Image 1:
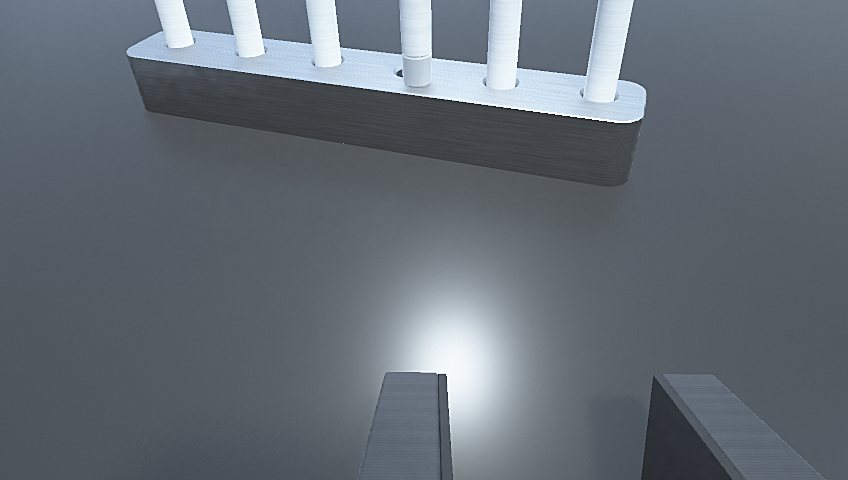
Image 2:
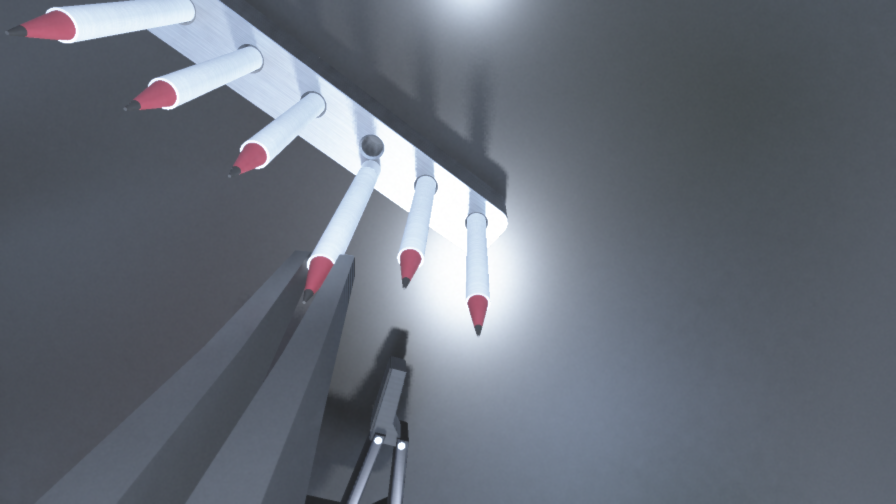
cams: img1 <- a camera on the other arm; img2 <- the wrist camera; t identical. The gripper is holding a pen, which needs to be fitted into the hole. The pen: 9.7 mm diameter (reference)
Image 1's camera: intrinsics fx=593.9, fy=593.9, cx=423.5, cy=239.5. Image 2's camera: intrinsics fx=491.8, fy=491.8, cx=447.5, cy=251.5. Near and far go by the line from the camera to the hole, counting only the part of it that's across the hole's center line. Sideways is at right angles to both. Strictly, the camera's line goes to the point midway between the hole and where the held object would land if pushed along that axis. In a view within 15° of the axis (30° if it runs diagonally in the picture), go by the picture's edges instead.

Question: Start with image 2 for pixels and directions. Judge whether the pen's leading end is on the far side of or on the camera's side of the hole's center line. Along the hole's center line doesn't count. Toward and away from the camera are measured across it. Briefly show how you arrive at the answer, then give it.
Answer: Image 2: leading end at (371, 169), hole at (371, 147)
Image 1: leading end at (417, 83), hole at (410, 70)
Let g be the gap along the axis, d the offset away from image 2's camera, and s the offset to the right in image 2
s ≈ 4.7 mm
In image 2 it looks 9.2 mm out along the axis: 0.36 g + 0.93 d - 0.03 s = 9.2
In image 1 it looks -4.1 mm out along the axis: 0.92 g - 0.38 d - 0.09 s = -4.1
Solving: g = 0.1 mm, d = 10.0 mm
=> Far side
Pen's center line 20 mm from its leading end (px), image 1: (415, 22)
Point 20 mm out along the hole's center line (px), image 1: (408, 12)
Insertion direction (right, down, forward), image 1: [0.02, 0.78, 0.63]
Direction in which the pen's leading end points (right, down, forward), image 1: [0.02, 0.78, 0.63]
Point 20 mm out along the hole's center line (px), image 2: (363, 161)
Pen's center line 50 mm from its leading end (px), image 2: (349, 213)
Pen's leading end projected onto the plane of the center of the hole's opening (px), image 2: (371, 168)
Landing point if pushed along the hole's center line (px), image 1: (417, 83)

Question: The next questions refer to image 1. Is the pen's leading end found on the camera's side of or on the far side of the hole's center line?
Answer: Camera's side
